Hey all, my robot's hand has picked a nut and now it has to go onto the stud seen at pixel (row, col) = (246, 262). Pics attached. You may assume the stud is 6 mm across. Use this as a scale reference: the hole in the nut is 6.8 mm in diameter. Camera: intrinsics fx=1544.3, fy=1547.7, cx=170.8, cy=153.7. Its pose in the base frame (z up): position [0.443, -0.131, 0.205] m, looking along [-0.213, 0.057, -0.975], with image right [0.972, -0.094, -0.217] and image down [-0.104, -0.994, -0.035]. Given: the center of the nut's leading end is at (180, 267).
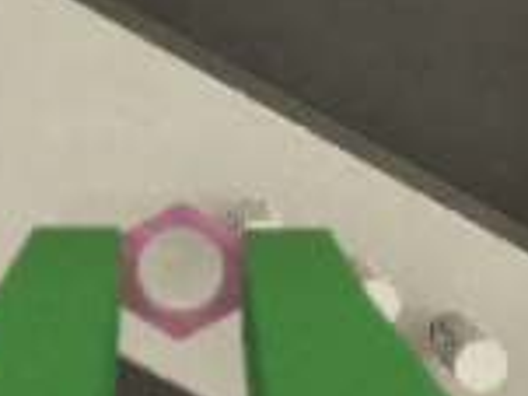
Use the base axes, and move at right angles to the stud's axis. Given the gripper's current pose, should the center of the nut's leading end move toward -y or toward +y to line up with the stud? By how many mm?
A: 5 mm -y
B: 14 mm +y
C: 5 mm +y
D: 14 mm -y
A
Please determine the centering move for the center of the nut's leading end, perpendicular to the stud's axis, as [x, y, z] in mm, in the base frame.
[8.7, -4.6, -2.8]
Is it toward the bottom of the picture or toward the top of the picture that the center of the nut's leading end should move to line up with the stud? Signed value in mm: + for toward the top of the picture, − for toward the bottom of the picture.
-4
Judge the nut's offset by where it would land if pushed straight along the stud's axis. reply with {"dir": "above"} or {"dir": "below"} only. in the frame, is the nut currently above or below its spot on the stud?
{"dir": "above"}
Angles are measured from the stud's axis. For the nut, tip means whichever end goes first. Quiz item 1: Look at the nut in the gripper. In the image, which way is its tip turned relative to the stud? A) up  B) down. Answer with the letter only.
B
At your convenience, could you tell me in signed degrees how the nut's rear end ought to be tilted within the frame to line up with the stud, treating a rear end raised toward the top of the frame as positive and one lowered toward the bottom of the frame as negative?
-6.7°
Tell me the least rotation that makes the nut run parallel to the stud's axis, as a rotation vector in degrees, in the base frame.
[7, 1, -1]
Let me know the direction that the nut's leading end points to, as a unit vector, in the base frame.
[-0.21, 0.04, -0.98]
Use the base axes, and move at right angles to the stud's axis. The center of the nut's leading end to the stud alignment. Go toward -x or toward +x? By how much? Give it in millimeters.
9 mm +x
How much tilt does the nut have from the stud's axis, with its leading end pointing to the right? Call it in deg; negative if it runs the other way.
1.7
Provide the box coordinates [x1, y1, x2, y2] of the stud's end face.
[234, 218, 289, 273]
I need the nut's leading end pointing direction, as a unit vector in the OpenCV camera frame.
[0.01, 0.02, 1.00]
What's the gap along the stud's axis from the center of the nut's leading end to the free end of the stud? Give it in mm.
Hard to tell from nearly end-on: about 24 to 41 mm. A side view would help.
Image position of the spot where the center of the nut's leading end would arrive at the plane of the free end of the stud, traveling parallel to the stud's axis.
(171, 210)
